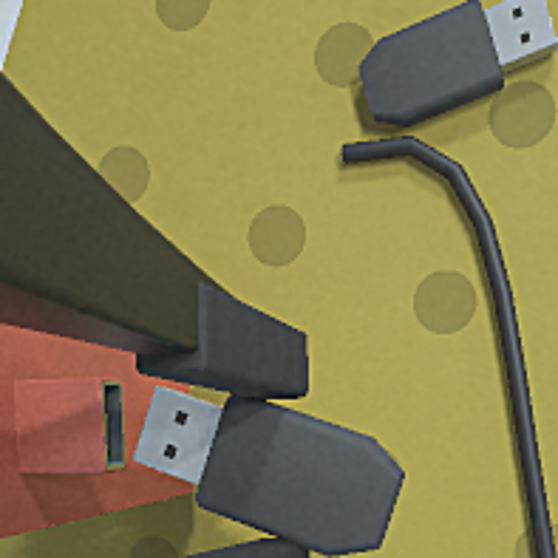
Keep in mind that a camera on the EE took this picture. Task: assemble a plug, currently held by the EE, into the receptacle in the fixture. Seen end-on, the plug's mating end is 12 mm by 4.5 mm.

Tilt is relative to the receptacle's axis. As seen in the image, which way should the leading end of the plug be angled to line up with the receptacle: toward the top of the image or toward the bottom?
bottom
